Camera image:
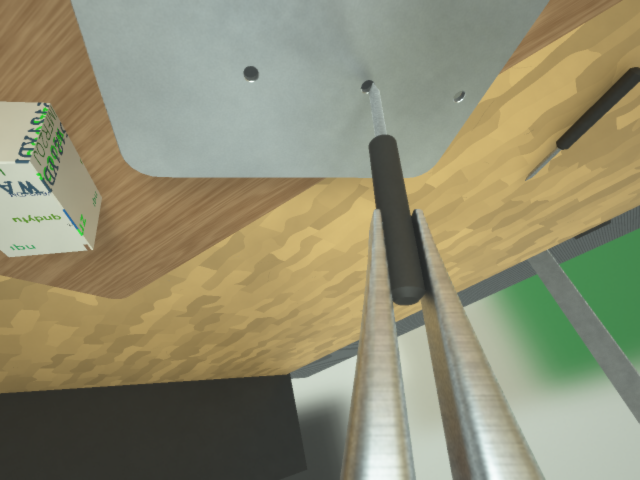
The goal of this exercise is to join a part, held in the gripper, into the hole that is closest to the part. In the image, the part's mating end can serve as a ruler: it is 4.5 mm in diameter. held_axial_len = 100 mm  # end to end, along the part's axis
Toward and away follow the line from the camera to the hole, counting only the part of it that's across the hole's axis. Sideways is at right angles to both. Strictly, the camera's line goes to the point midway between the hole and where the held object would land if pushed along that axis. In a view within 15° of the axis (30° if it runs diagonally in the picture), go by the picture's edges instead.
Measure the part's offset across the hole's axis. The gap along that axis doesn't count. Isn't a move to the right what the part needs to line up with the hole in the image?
No
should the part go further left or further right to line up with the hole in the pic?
further left
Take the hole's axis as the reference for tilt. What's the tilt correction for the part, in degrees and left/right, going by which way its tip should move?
11° left
